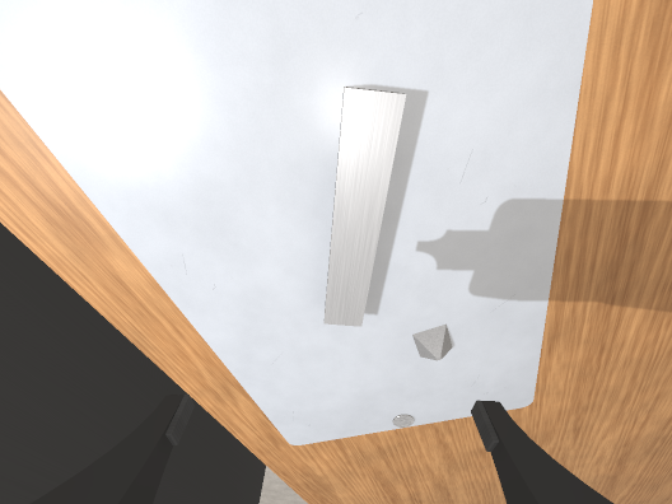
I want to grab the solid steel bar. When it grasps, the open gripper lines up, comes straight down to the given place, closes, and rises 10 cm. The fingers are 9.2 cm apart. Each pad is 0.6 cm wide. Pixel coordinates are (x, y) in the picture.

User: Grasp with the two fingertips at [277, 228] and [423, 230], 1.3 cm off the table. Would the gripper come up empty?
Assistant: No.
